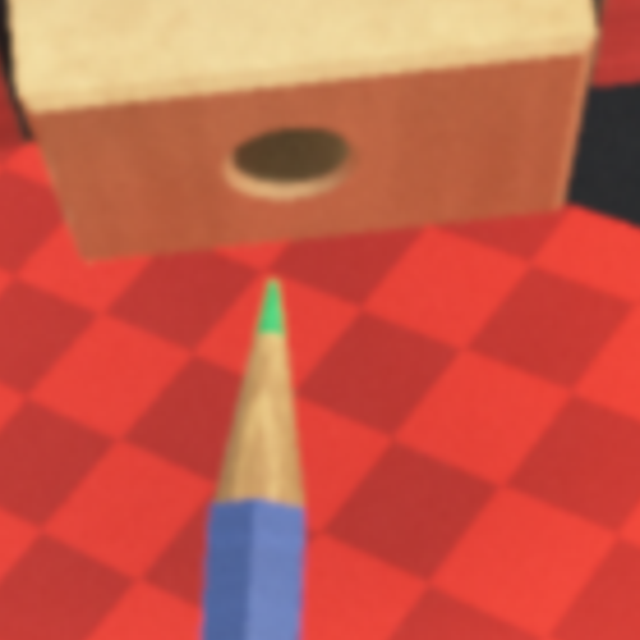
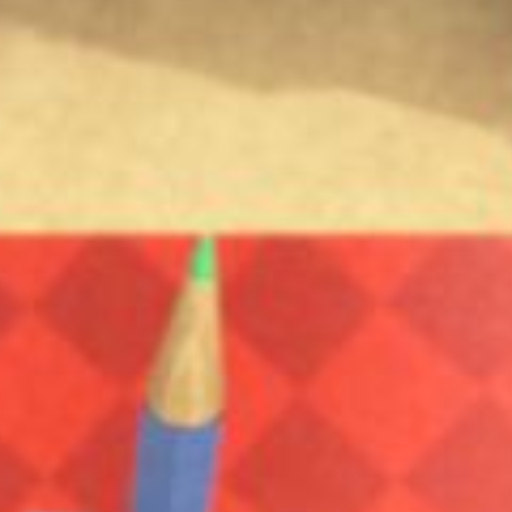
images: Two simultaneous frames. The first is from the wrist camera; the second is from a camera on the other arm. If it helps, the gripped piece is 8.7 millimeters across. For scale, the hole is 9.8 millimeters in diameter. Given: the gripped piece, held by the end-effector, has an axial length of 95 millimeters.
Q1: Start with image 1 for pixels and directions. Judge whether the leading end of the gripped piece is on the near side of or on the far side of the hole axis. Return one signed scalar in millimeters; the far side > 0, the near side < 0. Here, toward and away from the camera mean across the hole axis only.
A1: 1
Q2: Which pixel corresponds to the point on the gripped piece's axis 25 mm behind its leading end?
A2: x=255, y=574
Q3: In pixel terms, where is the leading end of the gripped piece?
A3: x=273, y=282
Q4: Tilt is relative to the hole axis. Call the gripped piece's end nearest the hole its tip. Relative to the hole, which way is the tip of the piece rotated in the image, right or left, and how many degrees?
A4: Right, 9 degrees
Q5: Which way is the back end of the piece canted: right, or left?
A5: It's canted left.
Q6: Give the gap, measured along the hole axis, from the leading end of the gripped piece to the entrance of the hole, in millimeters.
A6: 10 mm
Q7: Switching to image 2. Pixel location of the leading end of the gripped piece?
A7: x=207, y=230
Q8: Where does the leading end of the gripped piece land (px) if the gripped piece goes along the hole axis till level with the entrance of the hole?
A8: x=201, y=138
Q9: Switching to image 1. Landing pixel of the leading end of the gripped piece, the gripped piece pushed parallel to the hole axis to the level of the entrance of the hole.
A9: x=260, y=170
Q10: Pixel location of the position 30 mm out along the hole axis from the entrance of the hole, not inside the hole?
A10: x=331, y=505
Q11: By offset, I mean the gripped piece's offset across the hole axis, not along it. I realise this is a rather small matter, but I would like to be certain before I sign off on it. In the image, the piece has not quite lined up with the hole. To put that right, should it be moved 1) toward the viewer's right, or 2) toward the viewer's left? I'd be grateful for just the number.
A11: 1
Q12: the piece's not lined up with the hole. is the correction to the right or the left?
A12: to the right
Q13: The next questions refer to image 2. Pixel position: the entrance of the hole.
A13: x=230, y=141
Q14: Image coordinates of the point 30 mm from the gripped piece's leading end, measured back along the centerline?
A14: x=175, y=471
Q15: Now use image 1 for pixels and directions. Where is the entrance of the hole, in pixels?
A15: x=291, y=164
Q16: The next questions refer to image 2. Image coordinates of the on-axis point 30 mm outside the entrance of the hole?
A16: x=246, y=400
